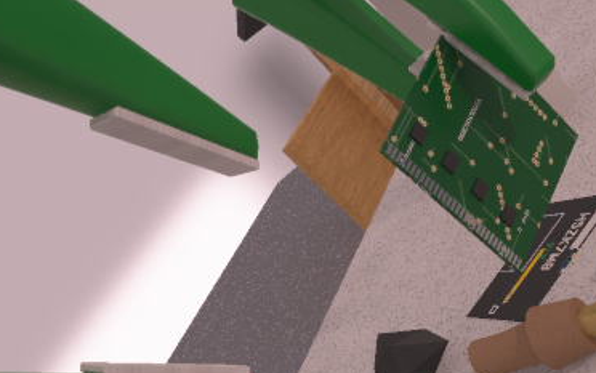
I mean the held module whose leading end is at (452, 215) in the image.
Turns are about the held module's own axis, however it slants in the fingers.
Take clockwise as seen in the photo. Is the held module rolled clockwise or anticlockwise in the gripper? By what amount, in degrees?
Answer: clockwise, 28°
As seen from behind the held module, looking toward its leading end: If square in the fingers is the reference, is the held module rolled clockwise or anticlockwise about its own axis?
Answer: anticlockwise
